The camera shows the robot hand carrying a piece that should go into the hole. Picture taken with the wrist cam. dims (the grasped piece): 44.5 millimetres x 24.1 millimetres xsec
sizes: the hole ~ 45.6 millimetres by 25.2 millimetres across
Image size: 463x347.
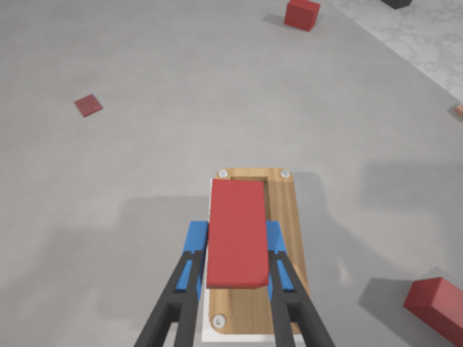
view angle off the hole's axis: 22°
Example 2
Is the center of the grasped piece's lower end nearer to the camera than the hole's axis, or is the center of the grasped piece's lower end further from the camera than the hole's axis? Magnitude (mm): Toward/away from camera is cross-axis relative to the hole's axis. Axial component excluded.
24.8 mm nearer
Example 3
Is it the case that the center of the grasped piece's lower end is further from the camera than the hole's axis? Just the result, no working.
no
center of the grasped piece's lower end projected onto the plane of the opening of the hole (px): (231, 247)
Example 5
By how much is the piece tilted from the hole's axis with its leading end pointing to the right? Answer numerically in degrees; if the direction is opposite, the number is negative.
-7
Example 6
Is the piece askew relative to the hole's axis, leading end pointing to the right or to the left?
left
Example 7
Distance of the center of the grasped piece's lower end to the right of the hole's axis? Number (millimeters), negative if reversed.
-9.4
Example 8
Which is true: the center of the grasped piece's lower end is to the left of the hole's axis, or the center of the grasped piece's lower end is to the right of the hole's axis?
left
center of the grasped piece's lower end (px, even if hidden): (230, 243)
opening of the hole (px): (250, 208)
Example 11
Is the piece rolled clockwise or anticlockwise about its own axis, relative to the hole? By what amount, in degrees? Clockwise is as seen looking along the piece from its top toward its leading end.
0°
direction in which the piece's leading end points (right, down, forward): [-0.12, 0.48, 0.87]
